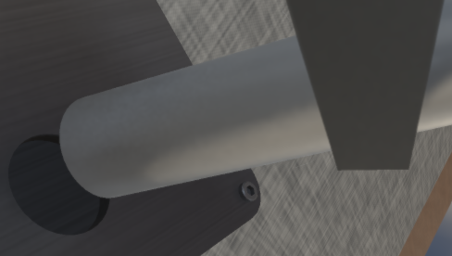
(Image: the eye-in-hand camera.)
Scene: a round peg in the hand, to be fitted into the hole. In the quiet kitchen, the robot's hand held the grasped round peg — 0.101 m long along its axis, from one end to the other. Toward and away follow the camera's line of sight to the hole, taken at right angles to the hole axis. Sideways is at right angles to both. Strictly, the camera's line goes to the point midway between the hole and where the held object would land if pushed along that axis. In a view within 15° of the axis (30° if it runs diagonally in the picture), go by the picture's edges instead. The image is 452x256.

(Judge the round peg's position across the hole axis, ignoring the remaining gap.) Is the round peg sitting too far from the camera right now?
Yes
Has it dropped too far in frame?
No
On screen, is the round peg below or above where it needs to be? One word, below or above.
above
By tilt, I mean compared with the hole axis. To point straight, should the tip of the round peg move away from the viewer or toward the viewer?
away
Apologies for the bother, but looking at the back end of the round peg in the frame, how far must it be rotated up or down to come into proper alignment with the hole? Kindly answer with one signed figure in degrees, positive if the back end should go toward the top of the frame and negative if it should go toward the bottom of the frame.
+12°
